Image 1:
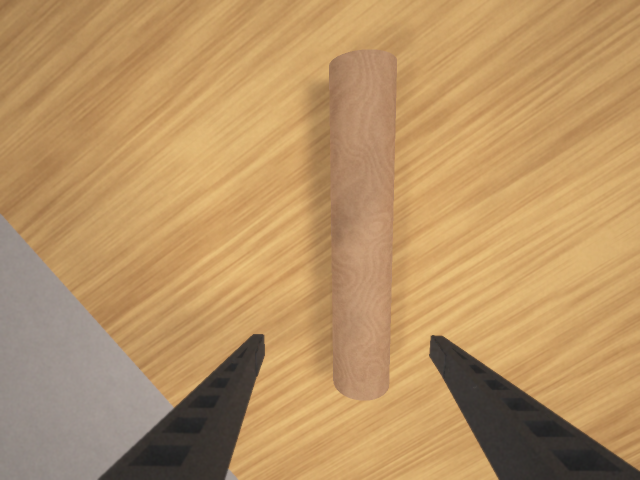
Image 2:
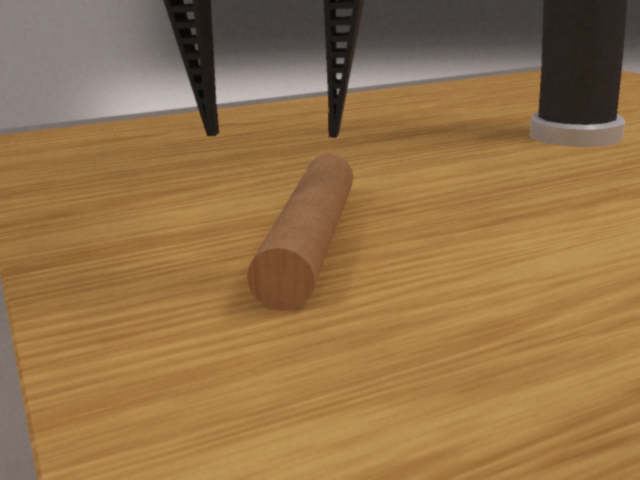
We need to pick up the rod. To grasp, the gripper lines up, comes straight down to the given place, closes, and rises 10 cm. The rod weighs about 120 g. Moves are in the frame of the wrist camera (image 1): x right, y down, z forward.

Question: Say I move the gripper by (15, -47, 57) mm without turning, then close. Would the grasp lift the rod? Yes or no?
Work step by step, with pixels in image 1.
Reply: Open fingertips: (307, 233) and (419, 234)
Their height above the table: 18 mm
Way in: clear.
The fingers overlap it by 19 mm from their tips.
Width at the pads: 36 mm
Once gripped, the pads press on it head-on.
Weight: about 120 g
Center of mass: (361, 238), 3 mm horizontally from the middle of where it's gripped
The pads can hold that.
Answer: Yes

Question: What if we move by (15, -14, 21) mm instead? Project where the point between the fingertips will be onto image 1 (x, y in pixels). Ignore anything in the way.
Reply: (374, 301)
